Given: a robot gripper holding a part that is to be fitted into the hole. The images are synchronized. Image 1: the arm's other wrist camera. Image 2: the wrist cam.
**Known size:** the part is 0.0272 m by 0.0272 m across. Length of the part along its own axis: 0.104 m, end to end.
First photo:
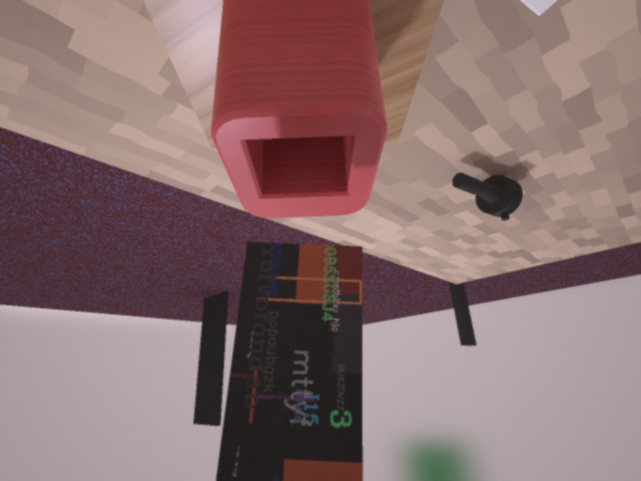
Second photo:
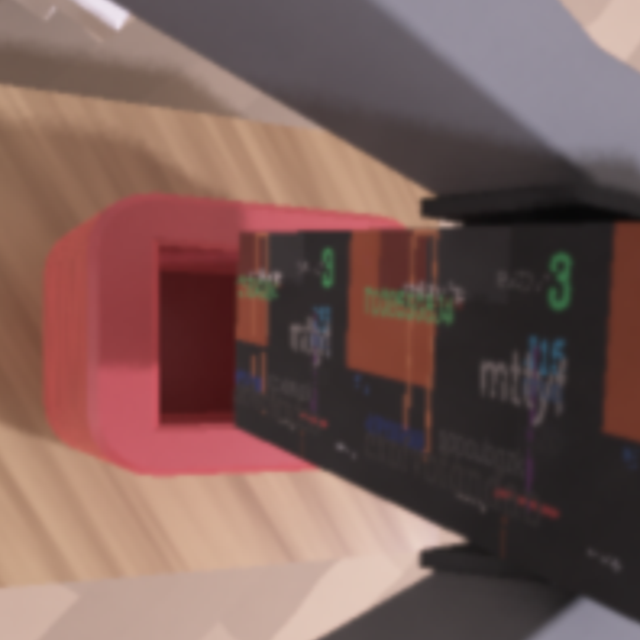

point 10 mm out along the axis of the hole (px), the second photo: [272, 336]
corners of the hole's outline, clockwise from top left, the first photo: [244, 142], [355, 138], [347, 194], [262, 197]
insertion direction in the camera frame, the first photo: [-0.04, -0.92, 0.38]
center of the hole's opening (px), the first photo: [302, 171]
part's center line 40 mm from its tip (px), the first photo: [296, 428]
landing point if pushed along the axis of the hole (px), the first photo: [304, 179]
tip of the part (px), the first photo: [306, 262]
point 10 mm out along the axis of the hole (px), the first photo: [303, 202]

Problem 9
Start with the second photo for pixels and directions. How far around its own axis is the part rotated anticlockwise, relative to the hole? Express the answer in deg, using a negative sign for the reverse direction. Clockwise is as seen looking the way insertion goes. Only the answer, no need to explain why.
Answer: 0

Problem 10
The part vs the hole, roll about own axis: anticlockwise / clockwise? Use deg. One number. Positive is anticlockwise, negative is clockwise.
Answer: 0

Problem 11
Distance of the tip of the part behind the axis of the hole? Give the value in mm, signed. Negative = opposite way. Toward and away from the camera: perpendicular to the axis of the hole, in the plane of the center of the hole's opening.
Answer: 4.2

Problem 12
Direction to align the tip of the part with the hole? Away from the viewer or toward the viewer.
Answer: toward
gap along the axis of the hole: 26.2 mm

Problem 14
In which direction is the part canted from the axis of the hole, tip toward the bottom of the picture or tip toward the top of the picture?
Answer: up

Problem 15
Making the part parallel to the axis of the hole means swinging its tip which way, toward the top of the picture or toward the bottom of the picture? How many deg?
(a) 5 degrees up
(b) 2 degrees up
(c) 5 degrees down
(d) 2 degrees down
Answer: c
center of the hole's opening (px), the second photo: [254, 337]
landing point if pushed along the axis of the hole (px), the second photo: [280, 337]
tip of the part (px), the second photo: [333, 333]

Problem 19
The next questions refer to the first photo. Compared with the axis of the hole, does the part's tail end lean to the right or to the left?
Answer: left

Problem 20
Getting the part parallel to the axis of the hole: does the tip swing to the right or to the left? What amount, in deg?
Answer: left, 5 degrees
